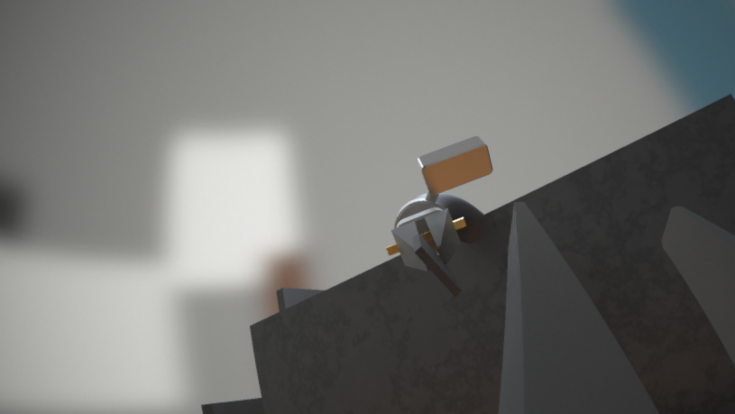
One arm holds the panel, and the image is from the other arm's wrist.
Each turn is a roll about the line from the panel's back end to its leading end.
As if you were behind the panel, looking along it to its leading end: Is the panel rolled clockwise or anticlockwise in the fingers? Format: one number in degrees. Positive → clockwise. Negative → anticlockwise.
+21

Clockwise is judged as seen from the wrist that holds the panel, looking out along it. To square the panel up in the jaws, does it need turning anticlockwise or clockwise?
anticlockwise
